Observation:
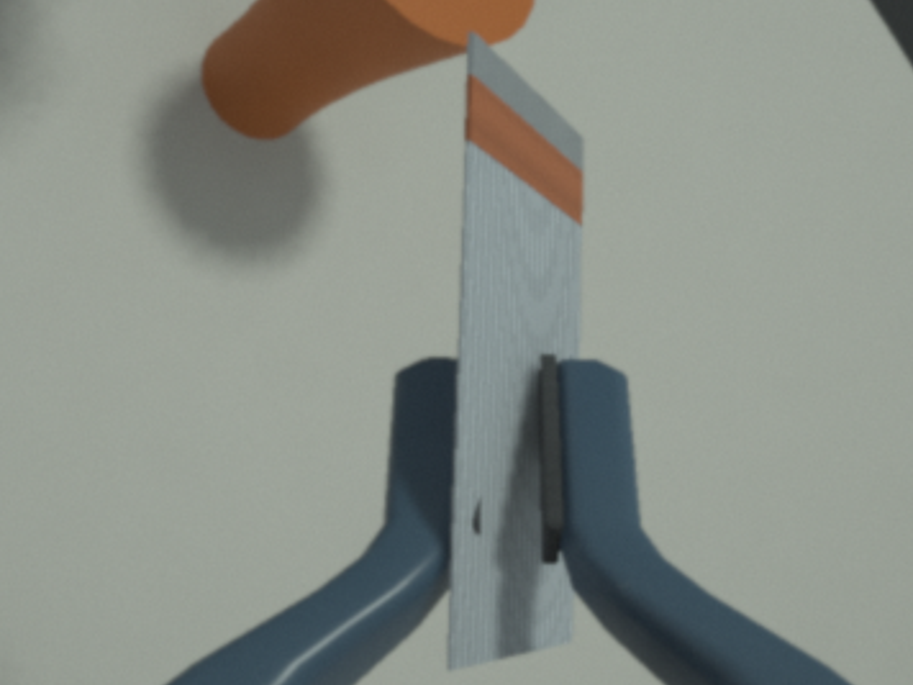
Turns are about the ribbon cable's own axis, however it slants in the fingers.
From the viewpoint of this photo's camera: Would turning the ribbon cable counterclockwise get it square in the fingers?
No
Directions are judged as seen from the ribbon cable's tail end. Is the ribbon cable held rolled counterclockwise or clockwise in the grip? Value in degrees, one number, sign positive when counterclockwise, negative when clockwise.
24
